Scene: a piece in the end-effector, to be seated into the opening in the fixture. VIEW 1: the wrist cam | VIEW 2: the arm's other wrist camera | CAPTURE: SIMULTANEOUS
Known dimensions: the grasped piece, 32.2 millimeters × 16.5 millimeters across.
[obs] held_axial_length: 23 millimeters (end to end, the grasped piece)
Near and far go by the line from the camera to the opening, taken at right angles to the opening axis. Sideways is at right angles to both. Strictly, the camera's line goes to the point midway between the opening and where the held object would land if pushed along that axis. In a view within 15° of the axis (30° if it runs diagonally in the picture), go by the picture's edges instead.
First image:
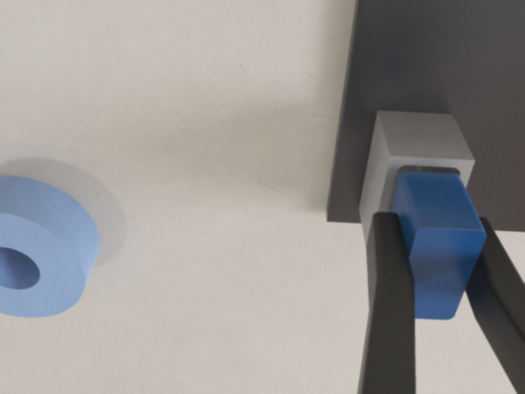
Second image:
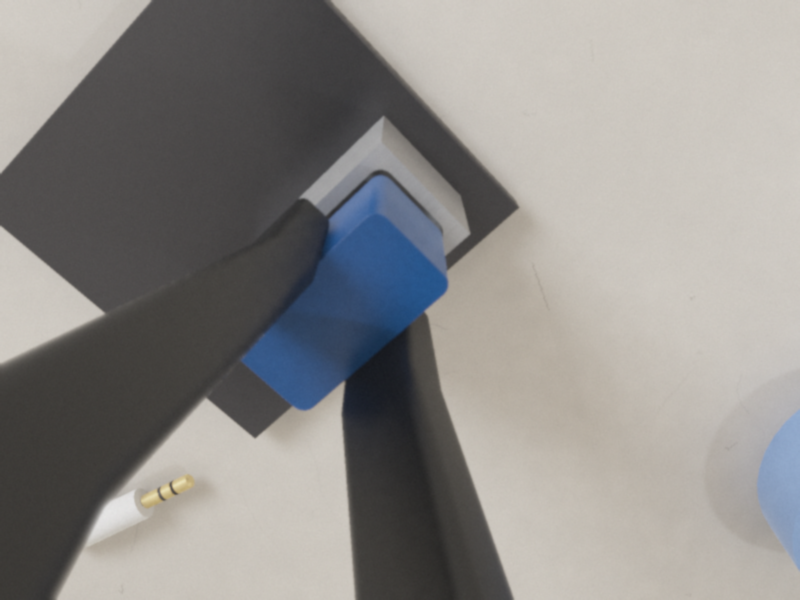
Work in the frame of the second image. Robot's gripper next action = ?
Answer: It's lined up and straight, so slide it straight in.
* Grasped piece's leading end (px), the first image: (418,219)
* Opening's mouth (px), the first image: (417,213)
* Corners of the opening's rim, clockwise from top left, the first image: (398,164), (462,167), (433,256), (377,253)
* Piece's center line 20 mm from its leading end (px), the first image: (434,269)
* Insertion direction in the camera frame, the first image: [0.04, -0.61, 0.79]
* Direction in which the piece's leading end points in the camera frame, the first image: [0.03, -0.61, 0.79]
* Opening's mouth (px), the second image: (348,260)
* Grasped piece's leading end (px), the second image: (348,265)
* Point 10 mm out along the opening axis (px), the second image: (345,281)
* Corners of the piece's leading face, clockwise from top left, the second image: (251,292), (381,170), (447,237), (318,353)
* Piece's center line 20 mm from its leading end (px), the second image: (339,310)
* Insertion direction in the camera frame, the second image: [0.00, -0.39, 0.92]
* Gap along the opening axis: 2 mm
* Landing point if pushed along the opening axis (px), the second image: (348,261)
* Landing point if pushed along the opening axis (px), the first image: (416,213)
